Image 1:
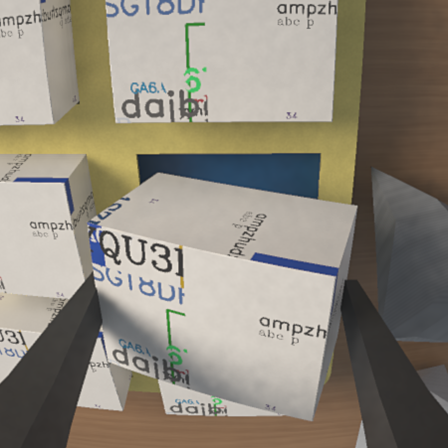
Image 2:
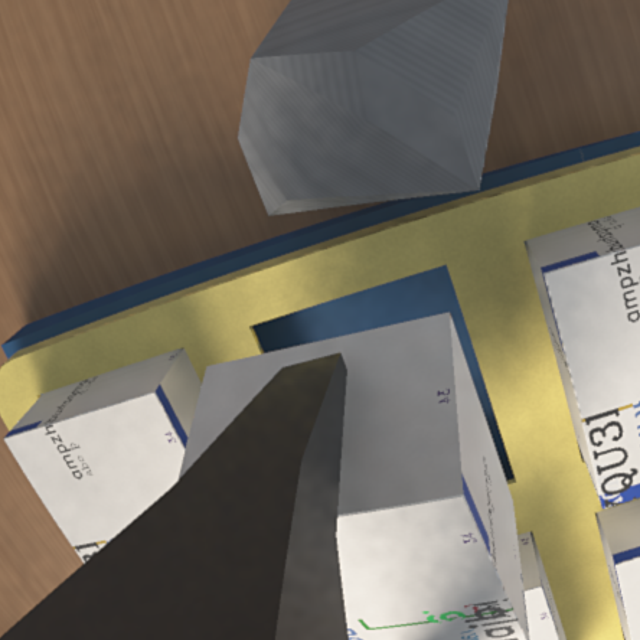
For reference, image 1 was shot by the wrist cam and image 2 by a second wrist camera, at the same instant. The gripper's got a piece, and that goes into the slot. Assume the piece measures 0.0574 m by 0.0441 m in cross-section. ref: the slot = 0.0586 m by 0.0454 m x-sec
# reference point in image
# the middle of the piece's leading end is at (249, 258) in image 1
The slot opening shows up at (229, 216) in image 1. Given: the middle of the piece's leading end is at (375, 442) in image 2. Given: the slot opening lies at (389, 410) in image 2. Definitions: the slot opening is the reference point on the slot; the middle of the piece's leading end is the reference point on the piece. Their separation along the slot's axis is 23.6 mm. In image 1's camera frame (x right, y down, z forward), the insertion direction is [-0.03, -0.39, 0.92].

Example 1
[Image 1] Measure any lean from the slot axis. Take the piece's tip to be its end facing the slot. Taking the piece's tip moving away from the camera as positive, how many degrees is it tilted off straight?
4°
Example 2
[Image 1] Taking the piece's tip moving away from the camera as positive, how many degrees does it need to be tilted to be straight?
-4°
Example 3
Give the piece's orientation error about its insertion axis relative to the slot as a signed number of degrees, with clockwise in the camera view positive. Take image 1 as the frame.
2°
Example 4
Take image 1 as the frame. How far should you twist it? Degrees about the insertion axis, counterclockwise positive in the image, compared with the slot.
+2
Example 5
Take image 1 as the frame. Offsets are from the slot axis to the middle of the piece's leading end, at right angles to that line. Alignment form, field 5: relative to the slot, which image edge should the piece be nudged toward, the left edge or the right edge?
Left edge
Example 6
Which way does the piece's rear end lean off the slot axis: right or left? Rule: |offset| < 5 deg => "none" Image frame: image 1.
Left
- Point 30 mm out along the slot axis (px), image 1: (225, 270)
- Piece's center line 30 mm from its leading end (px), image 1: (209, 317)
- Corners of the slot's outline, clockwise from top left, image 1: (135, 153), (321, 152), (314, 269), (151, 269)
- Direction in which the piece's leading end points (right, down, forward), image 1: [0.28, -0.29, 0.91]
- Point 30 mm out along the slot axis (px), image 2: (384, 488)
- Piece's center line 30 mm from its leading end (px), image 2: (372, 580)
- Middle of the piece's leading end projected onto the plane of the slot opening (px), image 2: (380, 385)
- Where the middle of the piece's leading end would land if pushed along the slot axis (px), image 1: (249, 216)
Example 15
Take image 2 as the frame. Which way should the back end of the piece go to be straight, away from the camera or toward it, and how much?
Toward the camera, 19 degrees.
